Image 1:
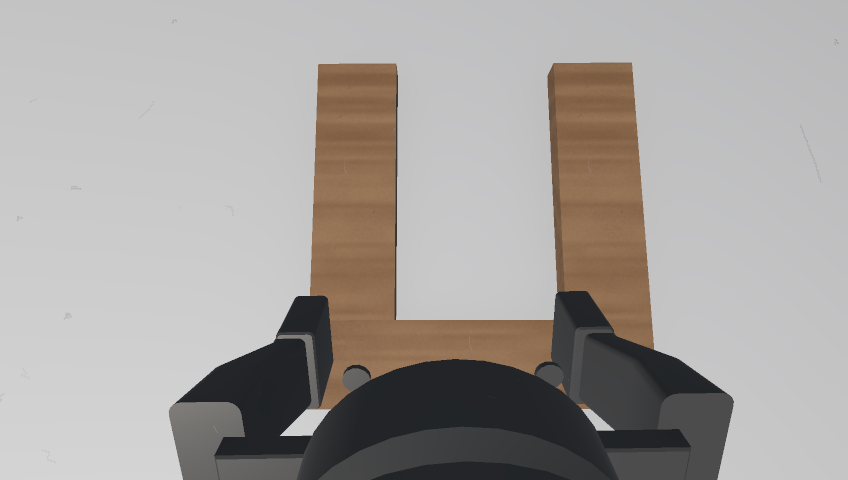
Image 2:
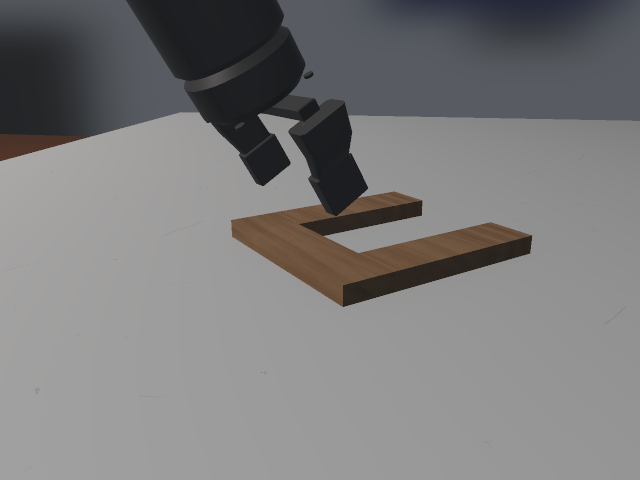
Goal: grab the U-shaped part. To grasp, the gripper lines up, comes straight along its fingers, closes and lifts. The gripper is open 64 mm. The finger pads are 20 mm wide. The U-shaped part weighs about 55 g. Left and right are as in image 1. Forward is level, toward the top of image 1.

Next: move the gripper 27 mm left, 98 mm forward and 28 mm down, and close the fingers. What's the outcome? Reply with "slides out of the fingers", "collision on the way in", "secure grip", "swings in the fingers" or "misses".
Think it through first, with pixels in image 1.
Open fingertips: (280, 66) and (451, 63)
Their height above the table: 8 mm
Way in: clear.
The fingers overlap it by 8 mm from their tips.
Width at the pads: 28 mm
Once gripped, the pads press on it head-on.
Weight: about 55 g
Center of mass: (477, 253)
The pads can hold that.
Answer: secure grip

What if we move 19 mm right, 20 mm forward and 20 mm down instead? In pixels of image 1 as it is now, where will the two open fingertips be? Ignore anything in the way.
(399, 269) and (592, 265)

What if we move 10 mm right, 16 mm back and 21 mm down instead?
(371, 381) and (569, 378)

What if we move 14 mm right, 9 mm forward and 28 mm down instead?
(387, 304) and (573, 301)

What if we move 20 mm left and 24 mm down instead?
(285, 330) and (476, 327)

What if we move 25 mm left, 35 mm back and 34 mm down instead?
(270, 435) and (459, 431)

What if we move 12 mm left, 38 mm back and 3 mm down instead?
(285, 468) and (512, 464)
